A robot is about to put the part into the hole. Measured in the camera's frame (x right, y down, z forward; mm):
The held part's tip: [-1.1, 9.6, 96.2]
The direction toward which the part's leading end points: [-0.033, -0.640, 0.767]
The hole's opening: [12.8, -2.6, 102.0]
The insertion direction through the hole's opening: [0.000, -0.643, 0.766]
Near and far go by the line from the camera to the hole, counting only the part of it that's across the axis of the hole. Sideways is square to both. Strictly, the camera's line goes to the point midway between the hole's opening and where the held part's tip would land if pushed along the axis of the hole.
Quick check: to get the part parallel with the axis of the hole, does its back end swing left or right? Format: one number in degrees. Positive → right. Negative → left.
-2
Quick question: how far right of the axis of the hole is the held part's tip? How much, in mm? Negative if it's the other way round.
-14.4
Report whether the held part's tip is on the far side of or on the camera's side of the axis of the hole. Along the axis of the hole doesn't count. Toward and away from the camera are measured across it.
far side
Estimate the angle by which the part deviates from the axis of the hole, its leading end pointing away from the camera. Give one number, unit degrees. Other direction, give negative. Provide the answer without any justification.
0
